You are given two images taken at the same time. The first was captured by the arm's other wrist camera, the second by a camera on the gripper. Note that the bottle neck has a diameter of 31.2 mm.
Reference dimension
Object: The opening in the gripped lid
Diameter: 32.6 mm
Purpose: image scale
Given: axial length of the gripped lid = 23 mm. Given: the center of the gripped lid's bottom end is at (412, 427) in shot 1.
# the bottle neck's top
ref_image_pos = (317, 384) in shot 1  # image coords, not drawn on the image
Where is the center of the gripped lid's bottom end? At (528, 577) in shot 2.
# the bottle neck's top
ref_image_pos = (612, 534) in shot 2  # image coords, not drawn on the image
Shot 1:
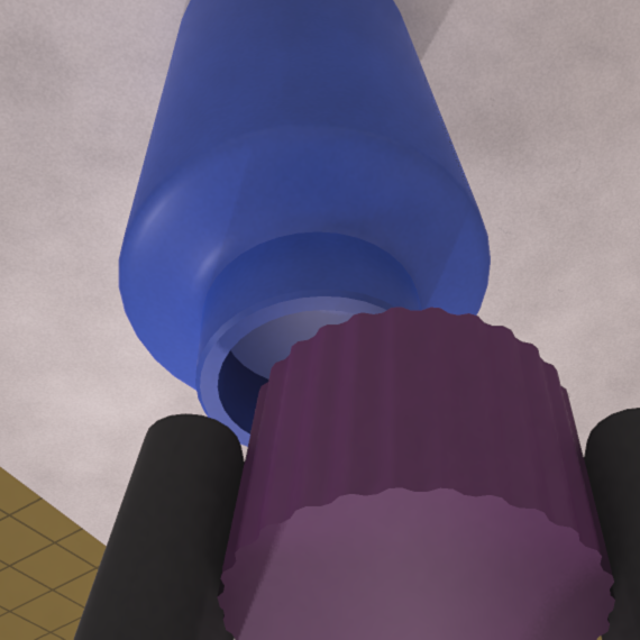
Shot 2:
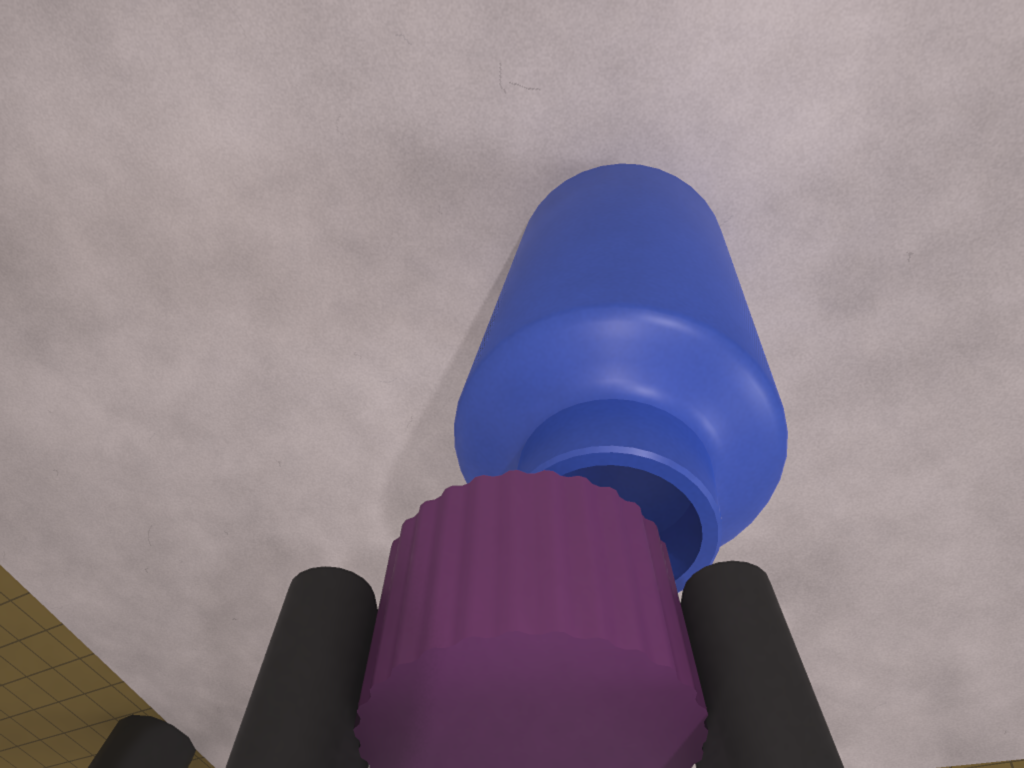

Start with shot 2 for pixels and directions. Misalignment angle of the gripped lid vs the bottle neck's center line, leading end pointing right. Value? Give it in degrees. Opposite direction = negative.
-8.0
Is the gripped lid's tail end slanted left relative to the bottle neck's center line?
No
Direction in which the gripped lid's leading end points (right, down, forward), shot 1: [0.01, -0.54, 0.84]
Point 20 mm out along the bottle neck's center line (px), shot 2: (608, 650)
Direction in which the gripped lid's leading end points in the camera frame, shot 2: [0.01, -0.54, 0.84]
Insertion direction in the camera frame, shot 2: [0.14, -0.52, 0.84]
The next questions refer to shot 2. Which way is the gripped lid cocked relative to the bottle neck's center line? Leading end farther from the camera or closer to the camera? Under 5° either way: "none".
none
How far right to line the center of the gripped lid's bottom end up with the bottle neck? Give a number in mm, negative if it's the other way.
11.2
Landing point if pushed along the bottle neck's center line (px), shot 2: (535, 530)
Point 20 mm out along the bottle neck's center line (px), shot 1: (326, 519)
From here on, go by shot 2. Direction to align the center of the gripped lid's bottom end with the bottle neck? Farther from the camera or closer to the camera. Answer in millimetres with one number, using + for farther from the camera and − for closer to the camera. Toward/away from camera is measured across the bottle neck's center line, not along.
-0.9
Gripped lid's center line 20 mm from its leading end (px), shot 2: (530, 716)
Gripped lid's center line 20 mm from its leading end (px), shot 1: (415, 582)
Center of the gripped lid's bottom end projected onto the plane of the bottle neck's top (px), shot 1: (402, 371)
